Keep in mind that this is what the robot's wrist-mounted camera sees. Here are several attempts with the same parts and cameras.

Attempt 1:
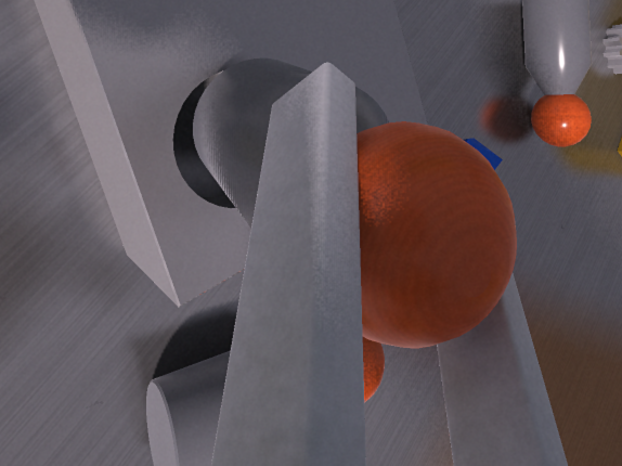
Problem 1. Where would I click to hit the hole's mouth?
(243, 137)

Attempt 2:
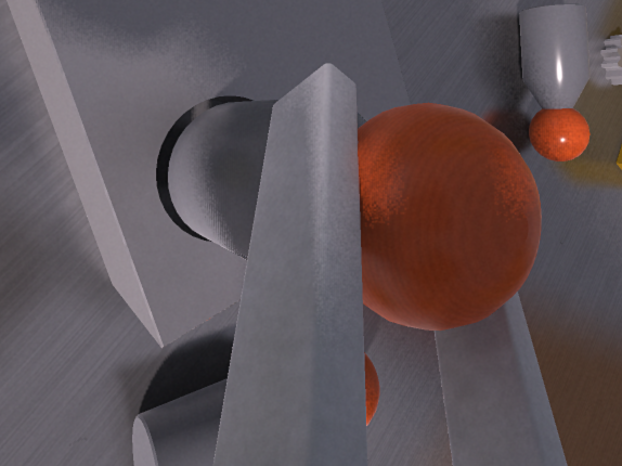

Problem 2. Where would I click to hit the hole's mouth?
(230, 167)

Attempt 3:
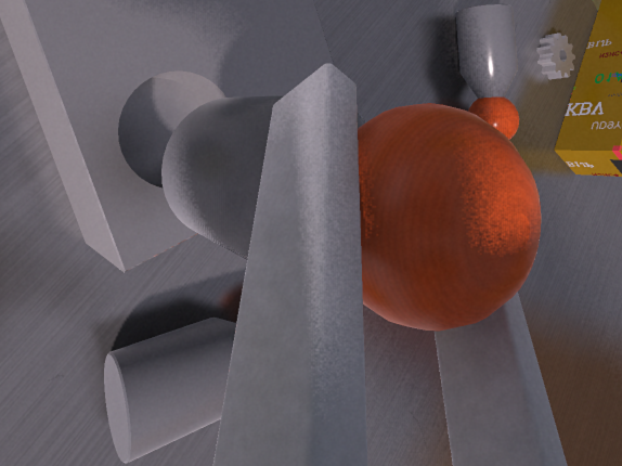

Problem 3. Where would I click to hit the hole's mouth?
(180, 129)
